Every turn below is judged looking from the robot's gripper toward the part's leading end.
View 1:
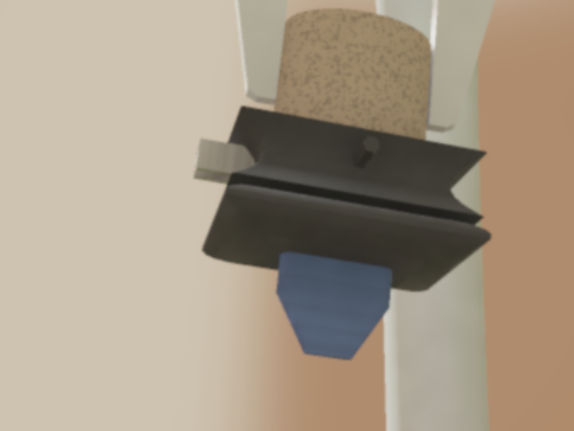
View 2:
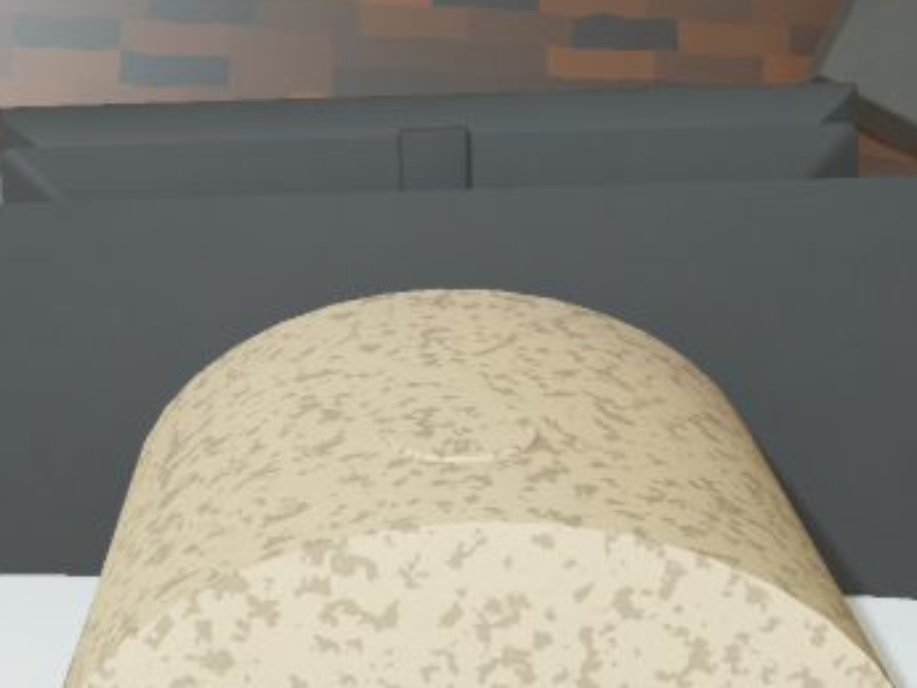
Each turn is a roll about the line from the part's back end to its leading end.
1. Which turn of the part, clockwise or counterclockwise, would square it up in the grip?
Clockwise
